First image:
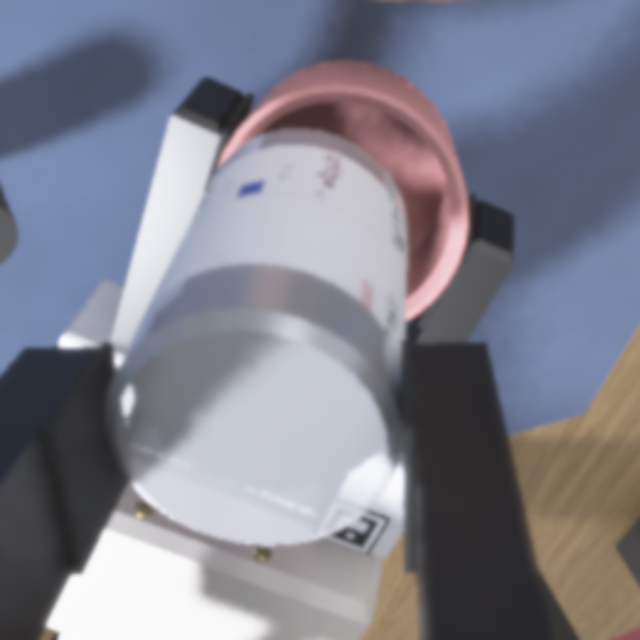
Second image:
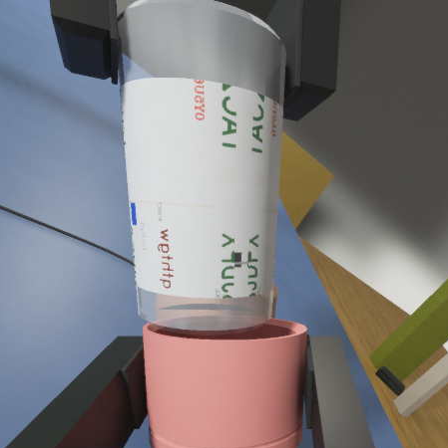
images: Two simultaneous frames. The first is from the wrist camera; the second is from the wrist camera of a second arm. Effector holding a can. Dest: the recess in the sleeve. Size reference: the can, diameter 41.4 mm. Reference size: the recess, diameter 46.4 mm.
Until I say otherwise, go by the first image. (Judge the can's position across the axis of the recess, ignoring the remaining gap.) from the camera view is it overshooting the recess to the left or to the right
to the left
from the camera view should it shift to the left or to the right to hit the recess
to the right
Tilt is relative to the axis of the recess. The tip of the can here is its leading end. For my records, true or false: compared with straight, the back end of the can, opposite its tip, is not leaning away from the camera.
False
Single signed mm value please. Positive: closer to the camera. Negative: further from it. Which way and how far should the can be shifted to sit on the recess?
2.3
